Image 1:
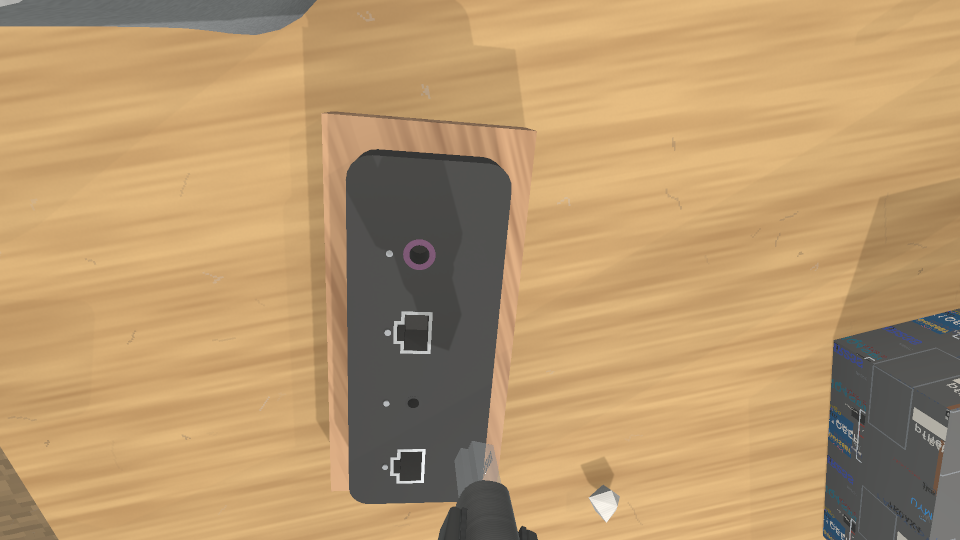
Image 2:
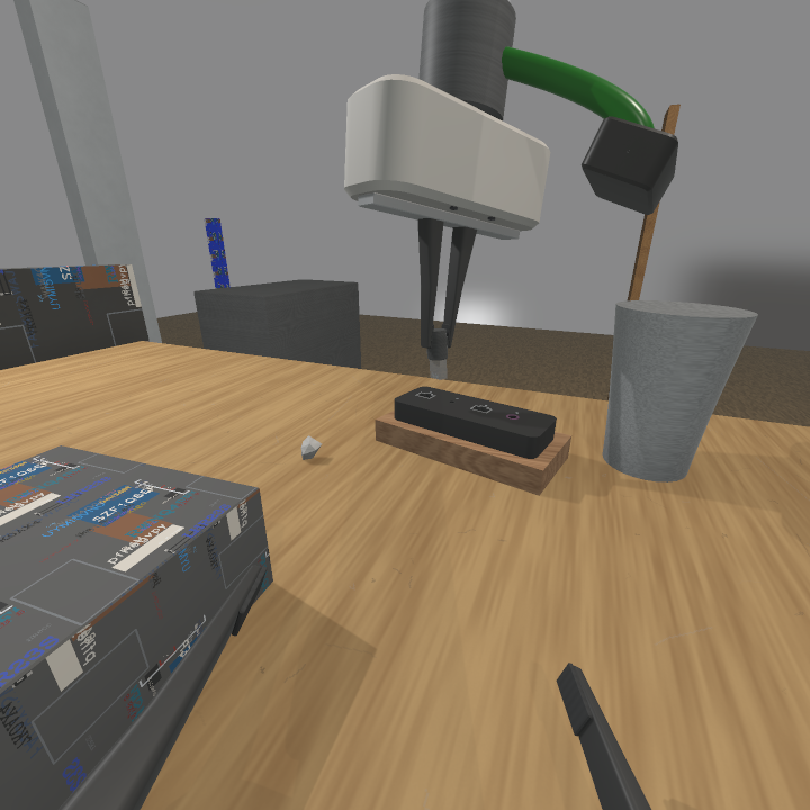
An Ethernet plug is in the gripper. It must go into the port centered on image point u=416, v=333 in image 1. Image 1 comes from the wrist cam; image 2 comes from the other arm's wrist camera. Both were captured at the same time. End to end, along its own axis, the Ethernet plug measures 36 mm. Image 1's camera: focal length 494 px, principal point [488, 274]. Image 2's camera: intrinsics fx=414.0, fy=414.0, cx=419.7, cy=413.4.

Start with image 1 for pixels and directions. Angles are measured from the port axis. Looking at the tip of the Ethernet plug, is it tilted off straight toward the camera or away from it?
Toward
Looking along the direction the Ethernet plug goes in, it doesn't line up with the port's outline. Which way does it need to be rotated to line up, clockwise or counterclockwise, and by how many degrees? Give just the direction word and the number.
counterclockwise 17
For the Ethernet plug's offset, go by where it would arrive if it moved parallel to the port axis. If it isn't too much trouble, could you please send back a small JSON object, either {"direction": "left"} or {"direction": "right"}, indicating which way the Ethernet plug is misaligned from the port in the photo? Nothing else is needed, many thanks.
{"direction": "right"}
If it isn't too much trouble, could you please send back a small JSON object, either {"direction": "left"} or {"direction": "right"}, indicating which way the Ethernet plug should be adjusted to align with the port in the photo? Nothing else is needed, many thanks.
{"direction": "left"}
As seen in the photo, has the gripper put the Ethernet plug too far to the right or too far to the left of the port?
It has put it too far to the right.
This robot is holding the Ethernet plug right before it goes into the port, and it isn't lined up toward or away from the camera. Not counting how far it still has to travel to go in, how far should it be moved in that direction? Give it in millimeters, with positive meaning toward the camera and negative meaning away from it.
+29.5 mm
